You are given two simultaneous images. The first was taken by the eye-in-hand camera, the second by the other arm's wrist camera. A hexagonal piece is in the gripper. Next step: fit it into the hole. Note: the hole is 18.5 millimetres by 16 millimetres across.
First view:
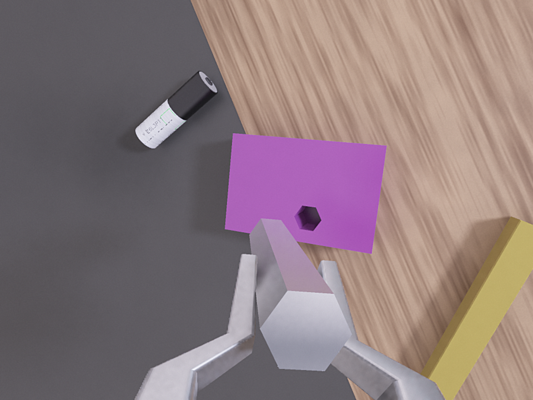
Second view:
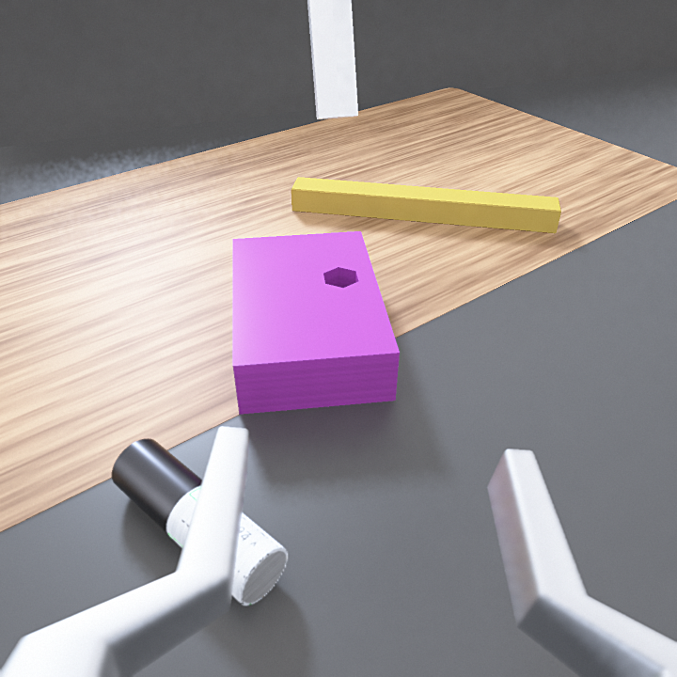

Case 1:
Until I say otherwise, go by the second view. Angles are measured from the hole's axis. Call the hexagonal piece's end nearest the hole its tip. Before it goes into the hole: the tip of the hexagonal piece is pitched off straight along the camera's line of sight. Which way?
Toward the lens
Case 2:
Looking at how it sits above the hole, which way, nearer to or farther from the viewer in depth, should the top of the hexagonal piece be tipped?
Toward the viewer
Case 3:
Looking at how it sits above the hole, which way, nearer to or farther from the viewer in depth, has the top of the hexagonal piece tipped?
Away from the viewer
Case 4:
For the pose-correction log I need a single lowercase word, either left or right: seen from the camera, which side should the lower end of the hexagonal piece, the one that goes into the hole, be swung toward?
left
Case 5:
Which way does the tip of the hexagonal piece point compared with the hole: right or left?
Right
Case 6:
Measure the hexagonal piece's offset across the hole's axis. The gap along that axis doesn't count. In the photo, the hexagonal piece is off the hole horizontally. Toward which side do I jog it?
The right side
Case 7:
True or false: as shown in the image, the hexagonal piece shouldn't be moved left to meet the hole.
True
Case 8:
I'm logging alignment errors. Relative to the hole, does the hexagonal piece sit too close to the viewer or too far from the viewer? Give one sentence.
It sits too close to the viewer.
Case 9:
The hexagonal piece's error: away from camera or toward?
Toward the camera.
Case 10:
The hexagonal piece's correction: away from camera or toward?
Away from the camera.
